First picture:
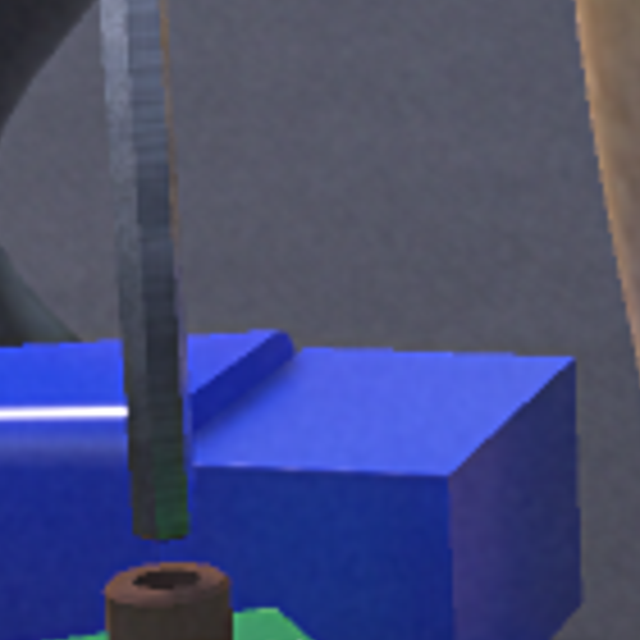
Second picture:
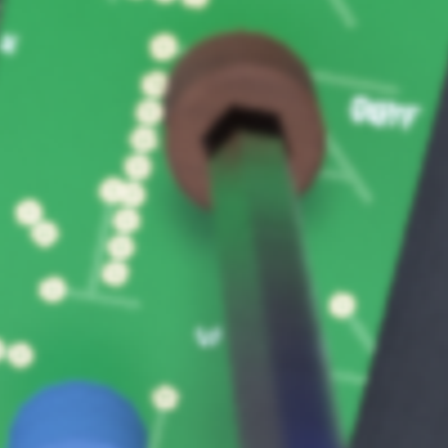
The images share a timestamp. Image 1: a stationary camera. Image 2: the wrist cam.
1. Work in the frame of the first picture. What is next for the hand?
It's lined up and straight, so push it straight in.
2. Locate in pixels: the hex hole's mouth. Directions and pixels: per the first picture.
[167, 579]
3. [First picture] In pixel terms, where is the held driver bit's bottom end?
[165, 533]
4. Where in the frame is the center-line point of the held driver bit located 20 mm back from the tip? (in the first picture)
[145, 196]
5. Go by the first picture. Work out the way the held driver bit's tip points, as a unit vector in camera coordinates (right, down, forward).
[0.02, 0.98, 0.22]
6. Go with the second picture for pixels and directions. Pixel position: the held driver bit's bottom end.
[250, 169]
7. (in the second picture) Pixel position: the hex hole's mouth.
[246, 146]
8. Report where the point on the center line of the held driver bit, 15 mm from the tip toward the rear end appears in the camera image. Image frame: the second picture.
[271, 305]
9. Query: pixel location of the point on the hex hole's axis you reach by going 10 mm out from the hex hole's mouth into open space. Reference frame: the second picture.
[259, 229]
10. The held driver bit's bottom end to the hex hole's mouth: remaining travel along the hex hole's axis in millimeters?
2.8 mm
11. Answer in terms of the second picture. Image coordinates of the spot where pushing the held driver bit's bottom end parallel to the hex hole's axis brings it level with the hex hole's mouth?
[247, 147]
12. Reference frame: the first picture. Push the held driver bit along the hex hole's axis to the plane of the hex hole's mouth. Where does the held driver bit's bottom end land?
[168, 579]
